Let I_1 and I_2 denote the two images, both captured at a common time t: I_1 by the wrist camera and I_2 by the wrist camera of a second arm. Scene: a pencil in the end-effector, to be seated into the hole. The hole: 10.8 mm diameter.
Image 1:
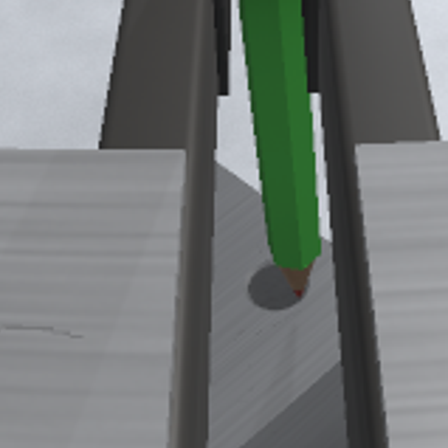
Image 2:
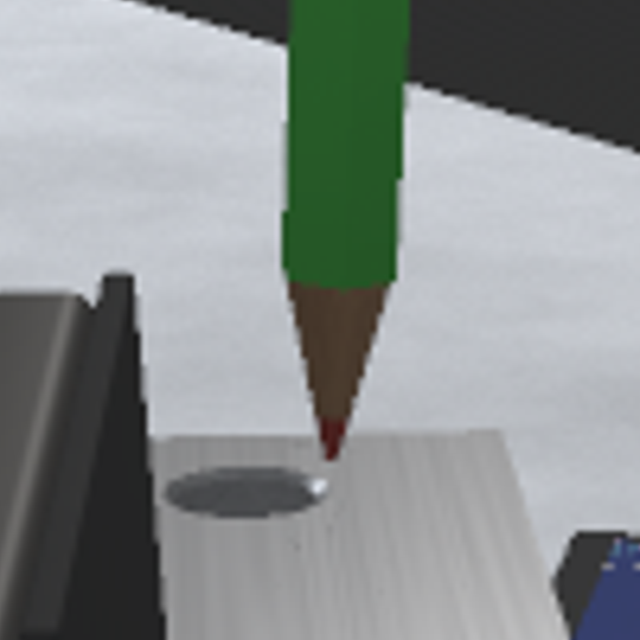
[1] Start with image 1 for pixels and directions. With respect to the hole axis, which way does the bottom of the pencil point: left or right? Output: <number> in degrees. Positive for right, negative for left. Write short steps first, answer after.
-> Bottom at (299, 295)
50 mm back along its center line: (280, 106)
If it were straight, that would be at (271, 97)
The difference has a component of 7.9 px right
At about 6.79 px/mm, that's 7.9 / 6.79 = 1.2 mm
Its tail end leans asin(1.2 / 50) = 1° that way, so its bottom points left
=> -1
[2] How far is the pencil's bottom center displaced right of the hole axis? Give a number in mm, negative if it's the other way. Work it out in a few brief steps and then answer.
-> Bottom at (299, 295), hole at (276, 284)
Gap along the axis ≈ 2.4 mm
Pushed straight in, it lands at (300, 302)
Its miss has a component of 20.5 px right
Scale that way ≈ 5.44 px/mm
Offset = 20.5 / 5.44 = 3.8 mm
=> +3.8
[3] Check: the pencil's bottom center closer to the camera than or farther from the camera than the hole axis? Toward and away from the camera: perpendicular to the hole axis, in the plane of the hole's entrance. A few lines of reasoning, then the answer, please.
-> Image 1: bottom at (299, 295), hole at (276, 284)
Image 2: bottom at (330, 459), hole at (246, 491)
Let g be the gap along the axis, d the offset away from image 1's camera, and s the offset to the right in image 1
s ≈ 3.8 mm
In image 1 it looks -2.6 mm out along the axis: 0.6 g + 0.8 d - 0.01 s = -2.6
In image 2 it looks 2.3 mm out along the axis: 0.95 g + 0.19 d + 0.25 s = 2.3
Solving: g = 2.4 mm, d = -5.0 mm
=> Closer
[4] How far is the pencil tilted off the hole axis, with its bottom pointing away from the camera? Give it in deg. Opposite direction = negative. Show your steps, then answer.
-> Bottom at (299, 295)
50 mm back along its center line: (280, 106)
If it were straight, that would be at (271, 97)
The difference has a component of 9.4 px closer to the camera
At about 4.62 px/mm, that's 9.4 / 4.62 = 2.0 mm
Its tail end leans asin(2.0 / 50) = 2° that way, so its bottom points farther from the camera
=> +2
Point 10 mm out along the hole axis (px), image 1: (271, 251)
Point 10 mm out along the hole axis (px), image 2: (244, 362)
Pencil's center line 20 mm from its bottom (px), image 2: (341, 198)
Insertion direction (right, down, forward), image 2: [-0.02, 0.95, 0.31]
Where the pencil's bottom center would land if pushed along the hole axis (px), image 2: (331, 490)
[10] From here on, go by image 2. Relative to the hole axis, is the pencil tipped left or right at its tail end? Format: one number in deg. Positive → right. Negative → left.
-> +3
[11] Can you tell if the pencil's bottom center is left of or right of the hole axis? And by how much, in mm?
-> 6.3 mm right
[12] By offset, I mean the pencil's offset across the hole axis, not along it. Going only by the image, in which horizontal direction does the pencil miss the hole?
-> Rightward
